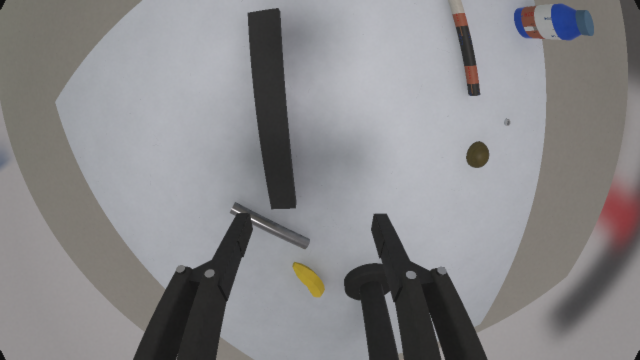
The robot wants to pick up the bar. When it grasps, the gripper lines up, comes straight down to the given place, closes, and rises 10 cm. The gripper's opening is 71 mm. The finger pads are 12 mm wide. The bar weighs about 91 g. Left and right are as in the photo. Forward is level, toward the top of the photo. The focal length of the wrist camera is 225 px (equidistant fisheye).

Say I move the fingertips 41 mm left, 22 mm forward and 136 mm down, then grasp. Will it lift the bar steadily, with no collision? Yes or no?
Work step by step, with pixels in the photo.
Open fingertips: (245, 128) and (309, 126)
Their height above the table: 7 mm
Way in: clear.
The fingers overlap it by 7 mm from their tips.
Width at the pads: 31 mm
Once gripped, the pads press on it head-on.
Weight: about 91 g
Center of mass: (272, 116), 13 mm horizontally from the middle of where it's gripped
The pads can hold that.
Answer: Yes

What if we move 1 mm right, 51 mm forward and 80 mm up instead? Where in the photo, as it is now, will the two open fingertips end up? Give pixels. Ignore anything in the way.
(132, 258) and (487, 261)

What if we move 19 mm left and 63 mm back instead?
(244, 283) and (335, 286)
